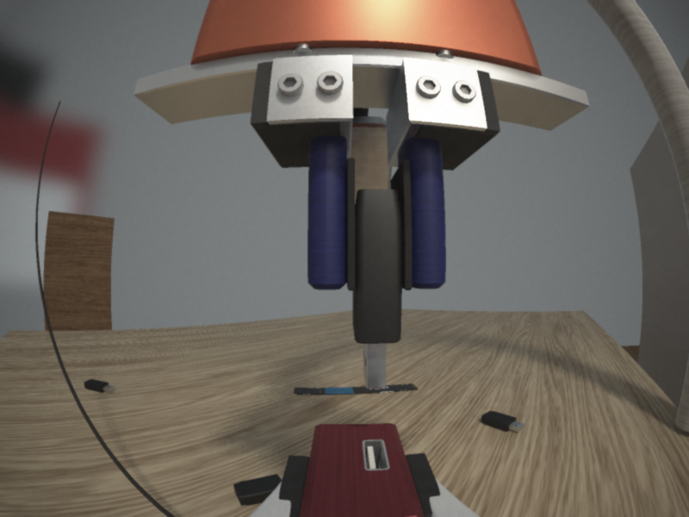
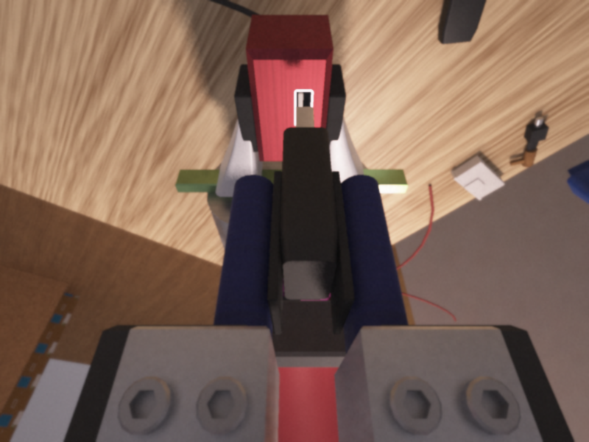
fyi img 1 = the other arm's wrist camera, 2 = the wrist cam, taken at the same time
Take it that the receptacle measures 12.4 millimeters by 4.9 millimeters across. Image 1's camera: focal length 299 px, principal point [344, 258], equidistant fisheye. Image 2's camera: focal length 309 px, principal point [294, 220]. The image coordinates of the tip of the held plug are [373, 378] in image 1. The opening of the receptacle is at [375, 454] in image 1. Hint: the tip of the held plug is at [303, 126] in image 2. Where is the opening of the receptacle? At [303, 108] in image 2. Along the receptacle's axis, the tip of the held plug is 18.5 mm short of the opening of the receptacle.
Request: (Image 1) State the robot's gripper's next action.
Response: Shift the held plug 1.2 mm right and 7.2 mm to the near side. Then push it straight in.
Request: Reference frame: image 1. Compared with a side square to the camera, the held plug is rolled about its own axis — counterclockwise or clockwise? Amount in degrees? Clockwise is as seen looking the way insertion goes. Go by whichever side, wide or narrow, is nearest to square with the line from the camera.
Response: 6° counterclockwise
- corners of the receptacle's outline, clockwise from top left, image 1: [363, 441], [382, 440], [387, 468], [366, 469]
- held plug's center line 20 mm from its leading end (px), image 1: [374, 301]
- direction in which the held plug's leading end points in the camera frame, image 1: [0.00, 1.00, 0.00]
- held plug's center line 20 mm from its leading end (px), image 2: [305, 181]
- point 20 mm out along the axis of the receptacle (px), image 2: [304, 151]
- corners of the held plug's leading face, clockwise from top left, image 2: [295, 106], [313, 106], [311, 144], [295, 144]
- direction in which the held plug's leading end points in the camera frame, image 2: [0.00, -0.81, 0.58]
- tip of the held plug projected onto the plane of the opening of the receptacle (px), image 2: [302, 87]
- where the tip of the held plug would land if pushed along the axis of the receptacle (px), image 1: [371, 438]
